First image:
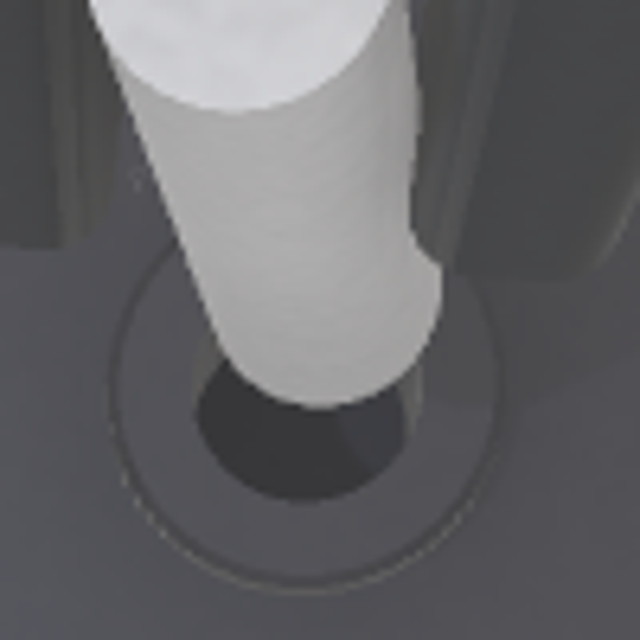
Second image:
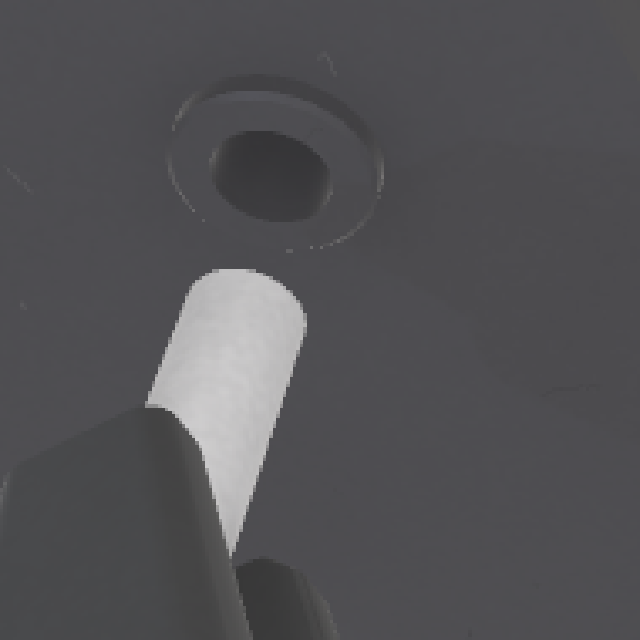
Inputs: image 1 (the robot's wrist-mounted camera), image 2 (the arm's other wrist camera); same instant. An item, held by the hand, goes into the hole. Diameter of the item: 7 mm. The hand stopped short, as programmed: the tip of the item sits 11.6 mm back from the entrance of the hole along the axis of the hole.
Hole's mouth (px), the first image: x=306, y=385
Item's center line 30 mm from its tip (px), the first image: x=258, y=24
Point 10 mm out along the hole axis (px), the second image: x=234, y=296
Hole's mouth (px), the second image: x=270, y=177
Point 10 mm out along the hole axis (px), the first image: x=313, y=333
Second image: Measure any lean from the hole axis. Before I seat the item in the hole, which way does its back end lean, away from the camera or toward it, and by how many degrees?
Toward the camera, by 4 degrees.
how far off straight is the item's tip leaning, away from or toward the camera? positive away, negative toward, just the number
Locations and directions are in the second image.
+4°
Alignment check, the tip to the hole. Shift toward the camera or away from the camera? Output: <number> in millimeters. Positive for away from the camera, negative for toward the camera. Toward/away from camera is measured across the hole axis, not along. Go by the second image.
0.6
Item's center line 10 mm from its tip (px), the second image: x=202, y=438
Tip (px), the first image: x=324, y=288
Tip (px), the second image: x=245, y=315
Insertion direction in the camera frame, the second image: [0.22, -0.75, 0.63]
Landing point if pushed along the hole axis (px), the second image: x=287, y=175
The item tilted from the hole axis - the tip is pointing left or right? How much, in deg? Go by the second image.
Right, 2°
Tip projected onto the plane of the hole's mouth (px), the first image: x=315, y=352
